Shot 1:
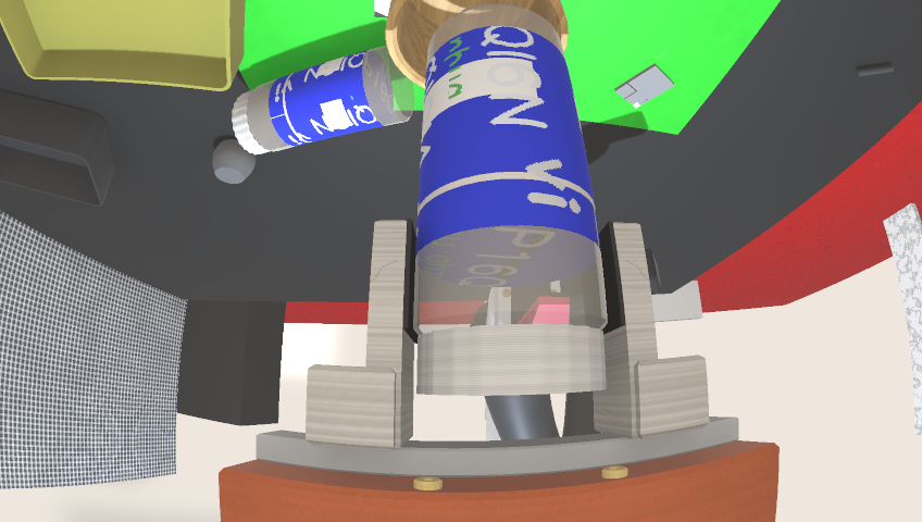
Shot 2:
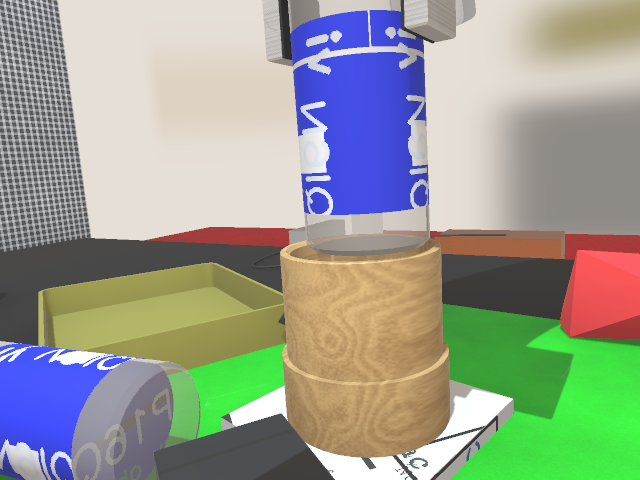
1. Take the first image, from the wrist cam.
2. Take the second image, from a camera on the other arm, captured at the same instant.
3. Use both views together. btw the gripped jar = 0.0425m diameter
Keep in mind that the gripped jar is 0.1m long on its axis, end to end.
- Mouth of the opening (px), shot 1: (477, 41)
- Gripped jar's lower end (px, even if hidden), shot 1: (495, 53)
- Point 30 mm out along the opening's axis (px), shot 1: (481, 110)
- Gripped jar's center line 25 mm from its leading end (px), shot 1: (499, 110)
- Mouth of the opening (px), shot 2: (359, 245)
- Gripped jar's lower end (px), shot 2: (367, 244)
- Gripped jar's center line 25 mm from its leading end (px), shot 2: (363, 172)
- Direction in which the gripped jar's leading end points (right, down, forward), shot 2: [0.07, 0.98, 0.16]
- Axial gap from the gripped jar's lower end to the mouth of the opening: 1.5 mm
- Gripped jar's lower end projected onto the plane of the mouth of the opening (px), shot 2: (368, 248)
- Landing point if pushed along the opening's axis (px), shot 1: (494, 50)
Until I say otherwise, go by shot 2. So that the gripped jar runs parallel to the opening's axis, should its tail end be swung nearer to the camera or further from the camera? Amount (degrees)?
0°
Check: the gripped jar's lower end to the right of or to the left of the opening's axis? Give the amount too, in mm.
3.1 mm right
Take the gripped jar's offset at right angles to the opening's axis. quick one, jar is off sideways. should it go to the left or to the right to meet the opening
to the left
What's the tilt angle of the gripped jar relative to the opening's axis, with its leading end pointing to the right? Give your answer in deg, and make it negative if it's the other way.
1
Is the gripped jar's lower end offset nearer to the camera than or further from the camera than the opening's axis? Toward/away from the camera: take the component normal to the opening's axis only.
Nearer
